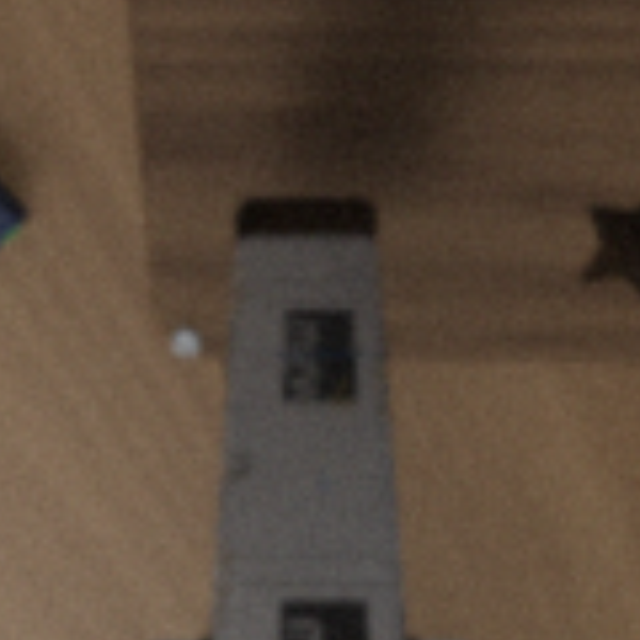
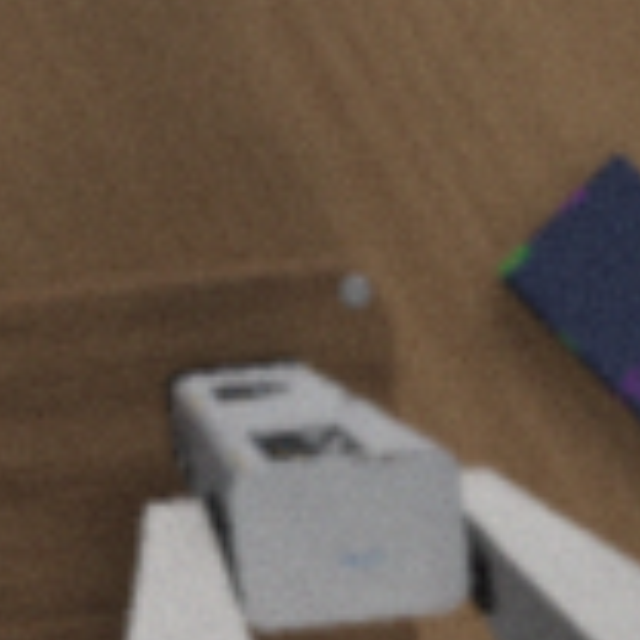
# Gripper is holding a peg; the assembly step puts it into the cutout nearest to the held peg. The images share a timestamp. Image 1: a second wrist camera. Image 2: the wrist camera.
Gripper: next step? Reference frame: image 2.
It's lined up and straight, so slide it straight in.
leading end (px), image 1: [306, 283]
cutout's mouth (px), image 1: [306, 244]
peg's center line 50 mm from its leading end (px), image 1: [307, 489]
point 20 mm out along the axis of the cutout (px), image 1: [306, 313]
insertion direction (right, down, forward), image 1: [0.00, -0.67, 0.74]
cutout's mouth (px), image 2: [238, 414]
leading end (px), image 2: [245, 422]
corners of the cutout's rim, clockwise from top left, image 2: [163, 371], [303, 356], [312, 457], [173, 472]
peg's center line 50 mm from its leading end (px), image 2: [283, 465]
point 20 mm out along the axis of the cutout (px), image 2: [251, 428]
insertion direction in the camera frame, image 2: [0.02, -0.15, 0.99]
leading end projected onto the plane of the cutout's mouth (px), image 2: [238, 414]
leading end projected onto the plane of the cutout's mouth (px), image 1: [306, 244]
